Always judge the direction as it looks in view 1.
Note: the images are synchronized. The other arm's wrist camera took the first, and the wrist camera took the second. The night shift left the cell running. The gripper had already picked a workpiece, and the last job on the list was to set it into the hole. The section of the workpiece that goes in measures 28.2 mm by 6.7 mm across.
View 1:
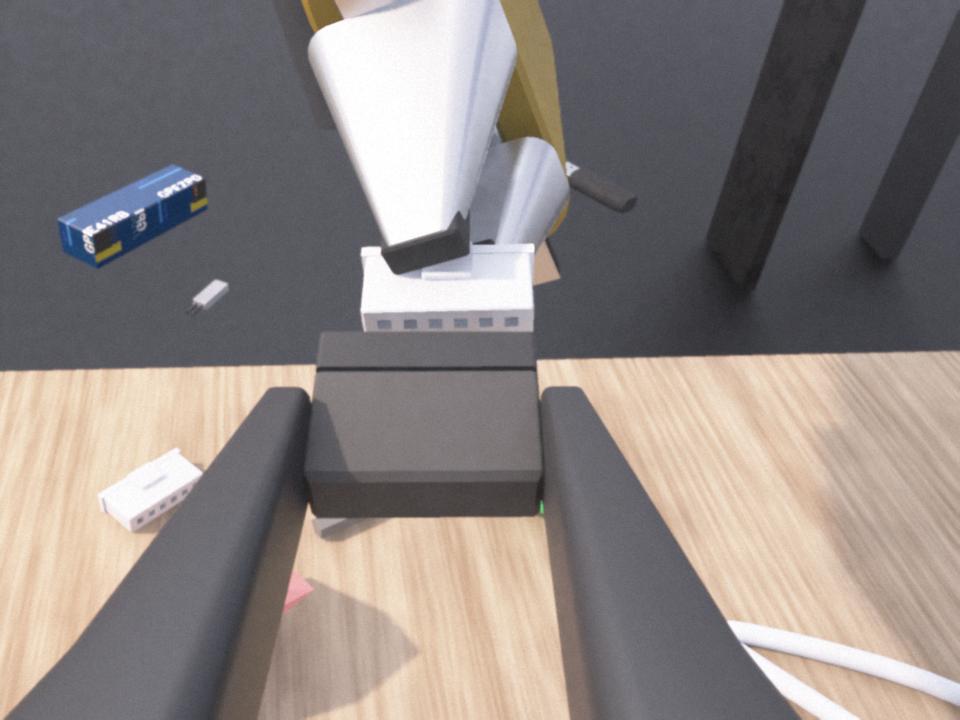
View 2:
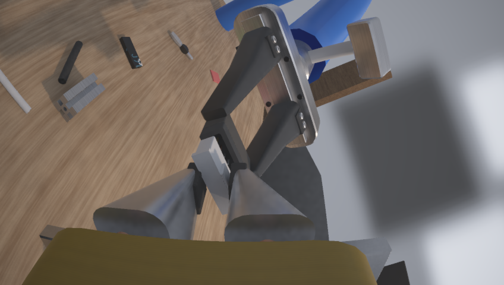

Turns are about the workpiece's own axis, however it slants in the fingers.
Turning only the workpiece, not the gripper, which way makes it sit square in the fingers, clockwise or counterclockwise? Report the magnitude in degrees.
19.4 degrees counterclockwise

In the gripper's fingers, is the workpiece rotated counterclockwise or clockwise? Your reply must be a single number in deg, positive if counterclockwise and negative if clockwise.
-19.4
